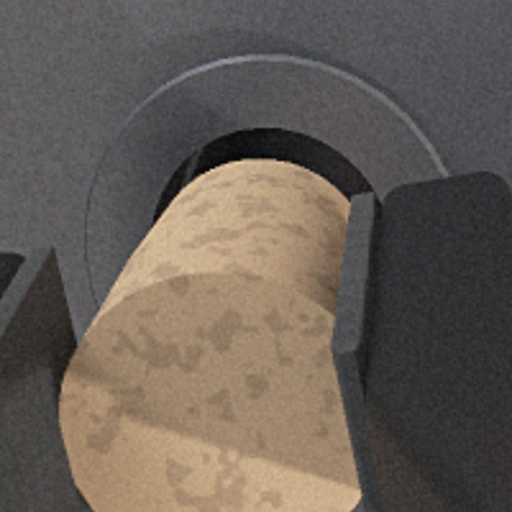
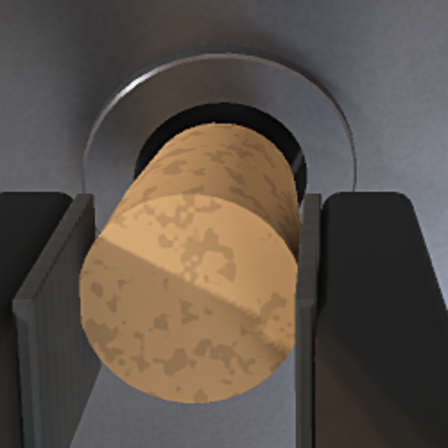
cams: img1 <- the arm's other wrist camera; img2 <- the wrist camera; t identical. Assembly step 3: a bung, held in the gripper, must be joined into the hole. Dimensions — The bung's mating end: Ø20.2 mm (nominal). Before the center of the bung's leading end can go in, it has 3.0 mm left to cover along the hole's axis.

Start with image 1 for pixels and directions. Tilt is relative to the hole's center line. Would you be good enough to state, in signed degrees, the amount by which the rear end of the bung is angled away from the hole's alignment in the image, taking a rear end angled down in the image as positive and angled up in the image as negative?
+6°

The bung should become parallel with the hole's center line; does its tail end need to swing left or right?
left

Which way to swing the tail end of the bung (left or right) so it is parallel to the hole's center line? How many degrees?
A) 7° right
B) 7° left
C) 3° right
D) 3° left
B

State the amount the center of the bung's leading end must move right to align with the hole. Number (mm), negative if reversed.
0.0
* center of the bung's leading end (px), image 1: (261, 261)
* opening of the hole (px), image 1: (270, 249)
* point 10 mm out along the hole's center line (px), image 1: (238, 295)
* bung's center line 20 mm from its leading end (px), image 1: (226, 402)
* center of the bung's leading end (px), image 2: (220, 194)
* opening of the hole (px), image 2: (221, 179)
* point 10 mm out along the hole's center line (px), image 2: (220, 229)
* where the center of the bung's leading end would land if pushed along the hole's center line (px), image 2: (220, 180)
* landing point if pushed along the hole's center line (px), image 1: (270, 248)
